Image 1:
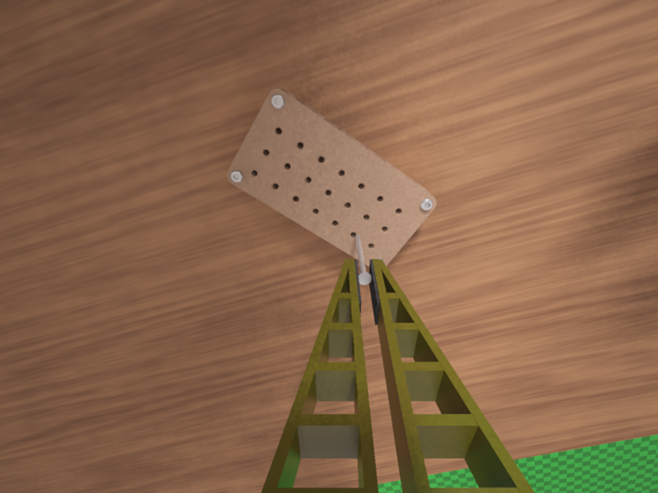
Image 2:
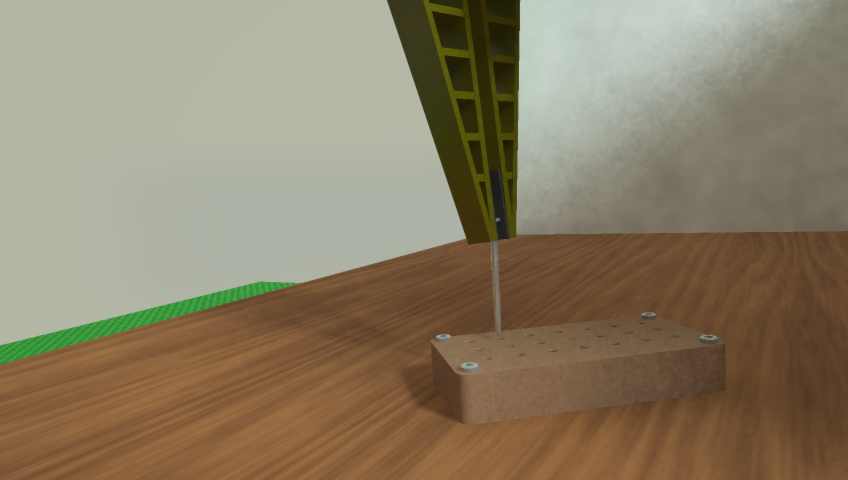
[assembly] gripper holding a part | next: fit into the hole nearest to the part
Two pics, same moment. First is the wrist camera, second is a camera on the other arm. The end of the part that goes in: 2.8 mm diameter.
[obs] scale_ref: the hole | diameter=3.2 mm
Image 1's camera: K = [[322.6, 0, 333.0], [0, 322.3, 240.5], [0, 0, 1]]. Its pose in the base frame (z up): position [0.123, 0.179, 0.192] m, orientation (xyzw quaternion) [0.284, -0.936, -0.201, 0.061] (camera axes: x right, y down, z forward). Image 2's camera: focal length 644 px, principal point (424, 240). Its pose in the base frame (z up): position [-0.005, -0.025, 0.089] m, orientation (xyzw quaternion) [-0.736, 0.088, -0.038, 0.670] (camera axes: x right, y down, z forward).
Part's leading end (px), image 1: (356, 234)
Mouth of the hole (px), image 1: (353, 235)
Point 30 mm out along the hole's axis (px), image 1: (356, 258)
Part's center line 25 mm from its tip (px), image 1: (360, 253)
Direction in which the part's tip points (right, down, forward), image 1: [0.00, -0.41, 0.91]
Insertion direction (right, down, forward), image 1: [0.00, -0.41, 0.91]
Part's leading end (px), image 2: (498, 336)
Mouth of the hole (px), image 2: (499, 338)
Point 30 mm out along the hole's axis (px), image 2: (496, 268)
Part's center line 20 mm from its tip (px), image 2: (496, 290)
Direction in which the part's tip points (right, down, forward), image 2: [0.06, 0.99, 0.10]
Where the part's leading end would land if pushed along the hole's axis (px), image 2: (498, 339)
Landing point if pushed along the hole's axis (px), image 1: (356, 233)

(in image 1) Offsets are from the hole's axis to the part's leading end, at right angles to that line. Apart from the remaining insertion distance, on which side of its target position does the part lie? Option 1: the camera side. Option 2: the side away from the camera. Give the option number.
1

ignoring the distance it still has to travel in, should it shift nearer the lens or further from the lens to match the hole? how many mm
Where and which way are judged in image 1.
further from the lens, 0.7 mm

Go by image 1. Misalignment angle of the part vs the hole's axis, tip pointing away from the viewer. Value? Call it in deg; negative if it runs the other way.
0

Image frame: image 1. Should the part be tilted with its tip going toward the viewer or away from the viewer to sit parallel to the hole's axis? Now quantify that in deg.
0 degrees

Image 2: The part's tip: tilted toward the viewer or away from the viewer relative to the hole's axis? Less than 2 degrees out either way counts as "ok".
ok
